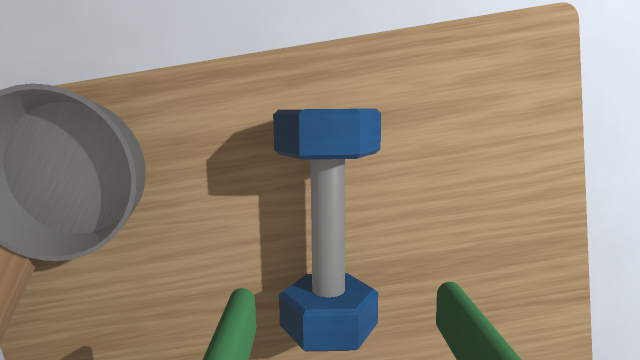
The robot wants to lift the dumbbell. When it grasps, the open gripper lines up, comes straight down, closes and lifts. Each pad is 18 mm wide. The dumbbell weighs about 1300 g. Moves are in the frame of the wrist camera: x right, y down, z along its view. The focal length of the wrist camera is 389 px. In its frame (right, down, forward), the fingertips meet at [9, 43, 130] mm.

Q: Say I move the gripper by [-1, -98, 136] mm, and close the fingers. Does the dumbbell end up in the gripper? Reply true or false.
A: false

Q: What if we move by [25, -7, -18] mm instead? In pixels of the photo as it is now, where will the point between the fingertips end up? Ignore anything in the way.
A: [436, 305]
